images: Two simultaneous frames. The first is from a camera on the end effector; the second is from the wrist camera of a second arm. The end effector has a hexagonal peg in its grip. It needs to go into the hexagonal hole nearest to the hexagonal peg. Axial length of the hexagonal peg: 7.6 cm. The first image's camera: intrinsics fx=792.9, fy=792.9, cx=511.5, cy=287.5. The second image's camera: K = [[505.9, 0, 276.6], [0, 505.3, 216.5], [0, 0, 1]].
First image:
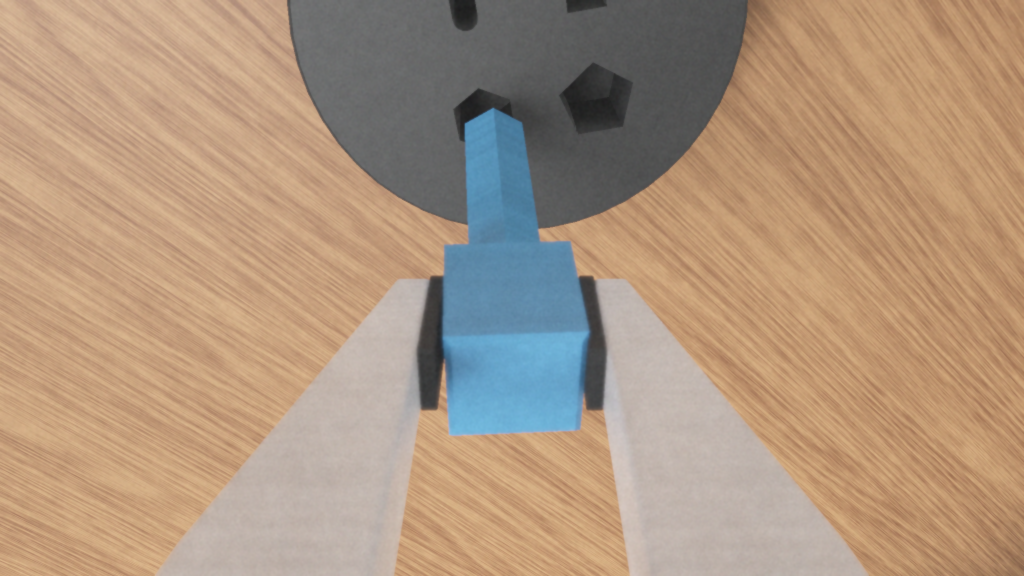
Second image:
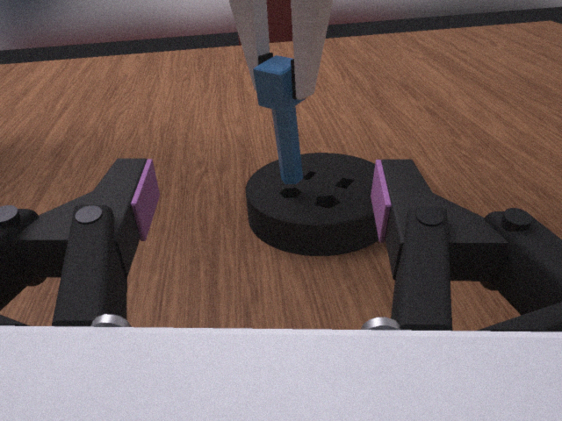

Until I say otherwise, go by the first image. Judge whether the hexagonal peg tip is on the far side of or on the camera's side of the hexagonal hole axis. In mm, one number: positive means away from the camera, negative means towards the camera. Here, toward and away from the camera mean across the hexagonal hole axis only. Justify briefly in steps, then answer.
The first image: leading end at (493, 138), hexagonal hole at (484, 120)
The second image: leading end at (292, 178), hexagonal hole at (290, 192)
Let g be the gap along the axis, d the offset away from the first image's camera, and s the offset to the right in the first image
s ≈ 1.8 mm
In the first image it looks 3.9 mm out along the axis: 0.33 g + 0.94 d - 0.01 s = 3.9
In the second image it looks 9.1 mm out along the axis: 0.87 g - 0.39 d - 0.3 s = 9.1
Solving: g = 11.2 mm, d = 0.2 mm
=> 0.2
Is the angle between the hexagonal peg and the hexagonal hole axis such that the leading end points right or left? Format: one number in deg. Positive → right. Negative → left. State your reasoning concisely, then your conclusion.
Leading end at (493, 138)
50 mm back along its center line: (506, 279)
If it were straight, that would be at (500, 247)
The difference has a component of 5.0 px right
At about 6.08 px/mm, that's 5.0 / 6.08 = 0.8 mm
Its rear end leans asin(0.8 / 50) = 1° that way, so its leading end points left
=> -1
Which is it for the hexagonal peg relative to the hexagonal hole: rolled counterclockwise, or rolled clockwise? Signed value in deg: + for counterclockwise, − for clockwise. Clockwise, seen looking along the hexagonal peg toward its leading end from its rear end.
-9
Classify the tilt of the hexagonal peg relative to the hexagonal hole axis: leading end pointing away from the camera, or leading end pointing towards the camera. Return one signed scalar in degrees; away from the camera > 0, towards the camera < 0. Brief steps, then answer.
Leading end at (493, 138)
50 mm back along its center line: (506, 279)
If it were straight, that would be at (500, 247)
The difference has a component of 34.1 px away from the camera
At about 5.3 px/mm, that's 34.1 / 5.3 = 6.4 mm
Its rear end leans asin(6.4 / 50) = 7° that way, so its leading end points towards the camera
=> -7
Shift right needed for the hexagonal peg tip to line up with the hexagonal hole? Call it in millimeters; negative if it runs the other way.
-1.8
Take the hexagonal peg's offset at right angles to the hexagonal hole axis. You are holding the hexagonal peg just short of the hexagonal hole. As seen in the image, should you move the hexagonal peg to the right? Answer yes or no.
No
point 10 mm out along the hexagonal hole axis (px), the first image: (484, 135)
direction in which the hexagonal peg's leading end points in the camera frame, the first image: [-0.06, -0.62, 0.78]
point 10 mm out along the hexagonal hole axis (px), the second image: (290, 179)
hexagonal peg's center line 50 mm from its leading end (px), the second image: (283, 106)
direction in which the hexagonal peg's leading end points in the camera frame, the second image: [0.12, 0.78, 0.62]
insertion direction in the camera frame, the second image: [0.05, 0.85, 0.53]
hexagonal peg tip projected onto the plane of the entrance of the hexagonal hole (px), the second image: (292, 193)
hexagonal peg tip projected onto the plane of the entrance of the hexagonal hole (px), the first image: (492, 120)
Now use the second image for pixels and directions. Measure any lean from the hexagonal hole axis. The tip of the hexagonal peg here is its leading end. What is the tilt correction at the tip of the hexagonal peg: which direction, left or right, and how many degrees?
Left, 4°
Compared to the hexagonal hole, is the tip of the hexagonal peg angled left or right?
Right.
